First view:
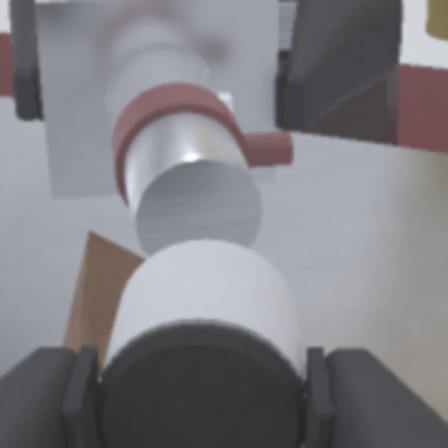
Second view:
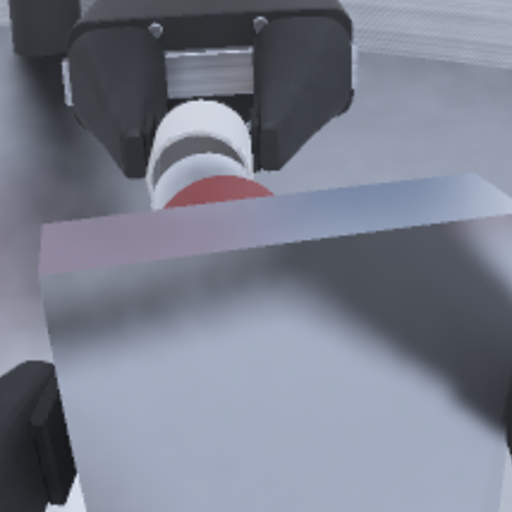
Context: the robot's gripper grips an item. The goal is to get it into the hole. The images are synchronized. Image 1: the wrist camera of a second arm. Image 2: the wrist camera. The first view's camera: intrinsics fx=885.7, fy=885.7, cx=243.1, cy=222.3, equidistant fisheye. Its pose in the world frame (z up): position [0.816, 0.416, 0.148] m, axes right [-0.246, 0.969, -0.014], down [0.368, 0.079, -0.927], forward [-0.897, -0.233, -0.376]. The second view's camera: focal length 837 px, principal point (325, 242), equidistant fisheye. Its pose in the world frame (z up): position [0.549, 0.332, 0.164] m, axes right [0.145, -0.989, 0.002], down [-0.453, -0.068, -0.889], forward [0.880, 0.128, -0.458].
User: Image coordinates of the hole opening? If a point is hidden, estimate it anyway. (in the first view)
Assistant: (207, 320)
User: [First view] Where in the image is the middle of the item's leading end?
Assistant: (199, 218)
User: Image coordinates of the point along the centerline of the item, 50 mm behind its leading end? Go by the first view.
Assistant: (167, 115)
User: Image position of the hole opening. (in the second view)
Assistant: (199, 180)
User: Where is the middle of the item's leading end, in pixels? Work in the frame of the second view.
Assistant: (204, 204)
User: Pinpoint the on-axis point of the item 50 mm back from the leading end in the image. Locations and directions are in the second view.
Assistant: (256, 321)
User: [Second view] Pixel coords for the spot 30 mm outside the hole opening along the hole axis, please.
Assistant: (194, 240)
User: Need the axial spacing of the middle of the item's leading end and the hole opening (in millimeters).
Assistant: 24.2 mm
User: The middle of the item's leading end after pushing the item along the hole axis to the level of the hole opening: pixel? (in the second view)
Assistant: (207, 159)
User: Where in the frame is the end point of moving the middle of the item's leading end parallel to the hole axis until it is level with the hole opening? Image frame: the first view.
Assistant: (190, 287)
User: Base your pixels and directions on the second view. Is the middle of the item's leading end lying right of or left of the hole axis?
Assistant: right
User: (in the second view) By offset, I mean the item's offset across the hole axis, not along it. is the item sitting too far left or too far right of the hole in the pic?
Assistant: too far right
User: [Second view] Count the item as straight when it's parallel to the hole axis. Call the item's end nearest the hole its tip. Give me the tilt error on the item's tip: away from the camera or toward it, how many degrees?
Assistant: Away from the camera, 5°
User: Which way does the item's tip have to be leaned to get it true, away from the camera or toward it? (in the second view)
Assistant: Toward
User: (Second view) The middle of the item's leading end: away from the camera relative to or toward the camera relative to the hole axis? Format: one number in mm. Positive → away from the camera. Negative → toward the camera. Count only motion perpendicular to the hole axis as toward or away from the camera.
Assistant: -5.3
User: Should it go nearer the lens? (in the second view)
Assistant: No
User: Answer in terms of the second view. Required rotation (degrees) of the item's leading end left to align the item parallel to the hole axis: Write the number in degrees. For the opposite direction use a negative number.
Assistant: -10
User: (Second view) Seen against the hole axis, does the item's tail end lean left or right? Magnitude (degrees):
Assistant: right, 10°
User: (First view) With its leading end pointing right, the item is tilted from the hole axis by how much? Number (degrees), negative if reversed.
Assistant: 11
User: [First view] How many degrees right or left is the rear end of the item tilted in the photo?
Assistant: 11° left.
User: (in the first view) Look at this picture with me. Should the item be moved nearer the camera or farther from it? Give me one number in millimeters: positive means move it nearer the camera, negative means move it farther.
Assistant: -4.7 mm
